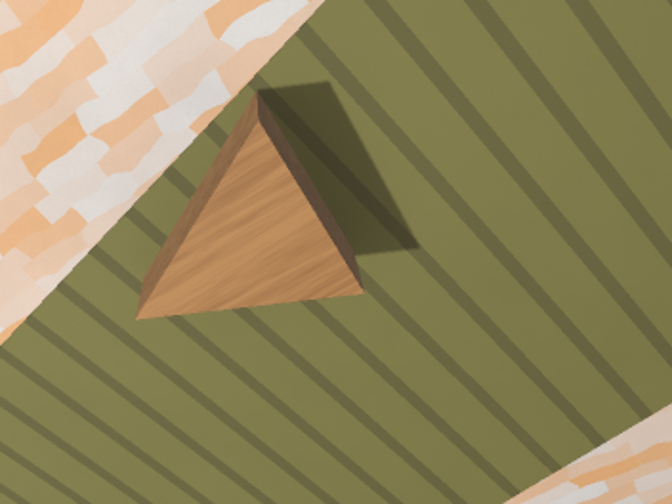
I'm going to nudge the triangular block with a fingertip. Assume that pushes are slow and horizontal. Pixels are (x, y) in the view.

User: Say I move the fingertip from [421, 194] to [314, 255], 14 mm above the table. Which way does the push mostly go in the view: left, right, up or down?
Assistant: left

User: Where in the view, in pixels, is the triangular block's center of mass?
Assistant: [250, 230]

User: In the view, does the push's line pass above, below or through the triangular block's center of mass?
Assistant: Below it

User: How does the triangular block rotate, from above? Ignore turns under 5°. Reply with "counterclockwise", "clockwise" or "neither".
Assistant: clockwise
